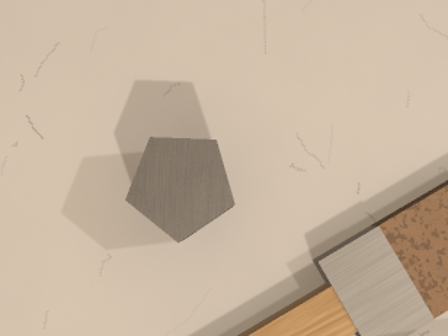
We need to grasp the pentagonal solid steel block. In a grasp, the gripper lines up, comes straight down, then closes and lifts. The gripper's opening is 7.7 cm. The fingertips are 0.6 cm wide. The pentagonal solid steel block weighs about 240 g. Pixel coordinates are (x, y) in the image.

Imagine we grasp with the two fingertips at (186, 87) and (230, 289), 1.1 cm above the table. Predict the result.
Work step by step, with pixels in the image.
Way in: clear.
The fingers overlap it by 2.5 cm from their tips.
Width at the pads: 2.8 cm
Once gripped, the pads press on it about 20° from head-on.
Weight: about 240 g
Center of mass: (183, 187), 0.9 cm horizontally from the middle of where it's gripped
The pads can hold that.
Answer: It's held firmly, and lifts cleanly.
